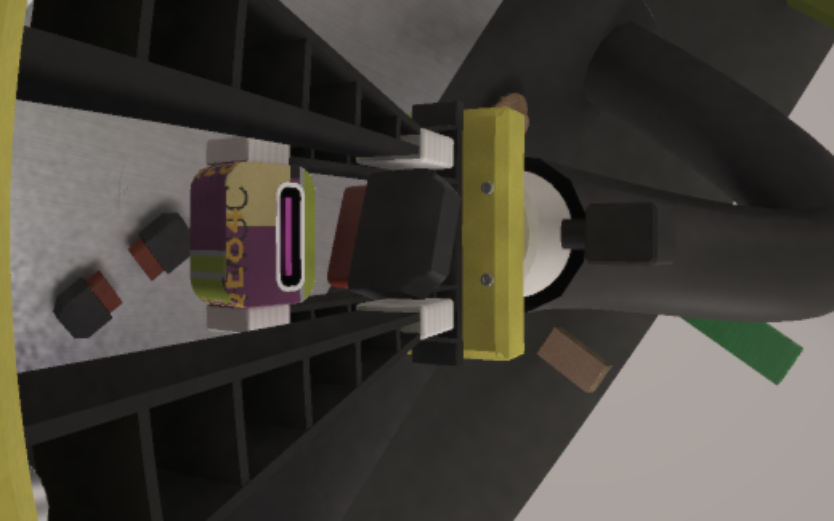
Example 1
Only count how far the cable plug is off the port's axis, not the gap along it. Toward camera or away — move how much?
2 mm toward the camera.
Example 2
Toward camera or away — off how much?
2 mm away from the camera.
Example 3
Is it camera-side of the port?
No.
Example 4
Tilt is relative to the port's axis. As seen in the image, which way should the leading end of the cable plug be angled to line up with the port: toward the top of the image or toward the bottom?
top
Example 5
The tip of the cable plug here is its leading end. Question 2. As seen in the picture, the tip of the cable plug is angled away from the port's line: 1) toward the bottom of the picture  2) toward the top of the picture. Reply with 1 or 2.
1
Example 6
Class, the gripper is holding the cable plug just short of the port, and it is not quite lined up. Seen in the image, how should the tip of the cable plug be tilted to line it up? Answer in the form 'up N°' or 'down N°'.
up 2°
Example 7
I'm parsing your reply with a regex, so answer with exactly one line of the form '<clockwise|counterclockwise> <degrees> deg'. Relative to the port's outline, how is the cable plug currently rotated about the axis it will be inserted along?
clockwise 18 deg
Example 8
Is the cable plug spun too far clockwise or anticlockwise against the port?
clockwise
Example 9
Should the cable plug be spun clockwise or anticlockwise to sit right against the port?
anticlockwise
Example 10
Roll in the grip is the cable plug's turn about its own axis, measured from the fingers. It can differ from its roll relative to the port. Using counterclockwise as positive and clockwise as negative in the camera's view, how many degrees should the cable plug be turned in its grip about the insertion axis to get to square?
+18°
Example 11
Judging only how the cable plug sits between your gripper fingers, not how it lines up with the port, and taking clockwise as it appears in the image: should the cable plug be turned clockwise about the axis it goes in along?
No
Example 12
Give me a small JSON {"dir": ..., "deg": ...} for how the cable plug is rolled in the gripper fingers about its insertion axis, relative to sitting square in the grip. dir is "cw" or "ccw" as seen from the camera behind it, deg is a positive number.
{"dir": "cw", "deg": 18}
